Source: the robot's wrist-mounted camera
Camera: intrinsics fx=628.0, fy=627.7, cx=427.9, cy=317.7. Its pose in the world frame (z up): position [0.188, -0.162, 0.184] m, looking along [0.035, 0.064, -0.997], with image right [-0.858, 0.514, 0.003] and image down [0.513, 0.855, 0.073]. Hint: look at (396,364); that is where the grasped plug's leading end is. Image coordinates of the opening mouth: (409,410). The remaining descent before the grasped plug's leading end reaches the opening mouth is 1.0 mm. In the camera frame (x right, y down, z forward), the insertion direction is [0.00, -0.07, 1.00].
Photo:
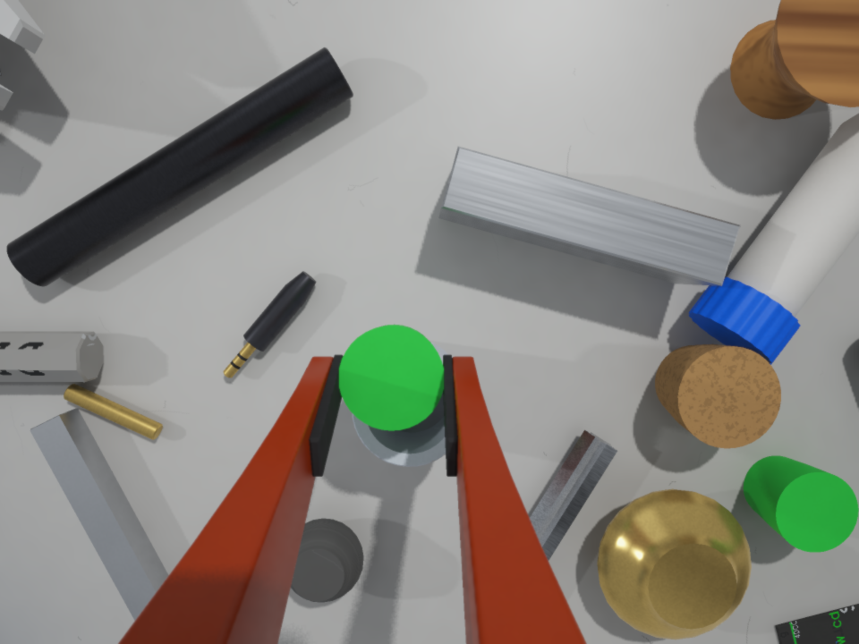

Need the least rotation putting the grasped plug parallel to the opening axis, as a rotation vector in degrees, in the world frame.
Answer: [0, 0, 0]
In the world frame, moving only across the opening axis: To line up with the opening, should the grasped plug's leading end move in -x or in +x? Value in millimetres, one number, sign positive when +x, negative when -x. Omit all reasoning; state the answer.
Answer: 3.5
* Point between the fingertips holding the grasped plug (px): (393,370)
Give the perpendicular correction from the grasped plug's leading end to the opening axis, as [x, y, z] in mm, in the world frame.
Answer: [3.5, 13.0, 0.0]
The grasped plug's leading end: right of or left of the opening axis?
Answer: Left
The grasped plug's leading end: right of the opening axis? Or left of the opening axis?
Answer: Left
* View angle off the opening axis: 13 deg
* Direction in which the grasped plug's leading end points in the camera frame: [-0.01, -0.07, 1.00]
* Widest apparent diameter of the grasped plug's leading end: 78 px
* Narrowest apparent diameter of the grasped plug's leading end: 77 px
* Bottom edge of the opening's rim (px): (409,453)
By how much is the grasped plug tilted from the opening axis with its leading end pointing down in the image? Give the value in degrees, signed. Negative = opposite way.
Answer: 0
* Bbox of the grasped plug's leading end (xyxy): [357, 325, 434, 402]
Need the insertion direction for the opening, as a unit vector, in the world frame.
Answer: [0.00, 0.00, -1.00]
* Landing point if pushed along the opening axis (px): (396,363)
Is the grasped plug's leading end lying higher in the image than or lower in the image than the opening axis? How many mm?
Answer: Higher, 12.9 mm
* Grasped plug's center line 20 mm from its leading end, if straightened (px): (391,376)
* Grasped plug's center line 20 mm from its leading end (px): (392,376)
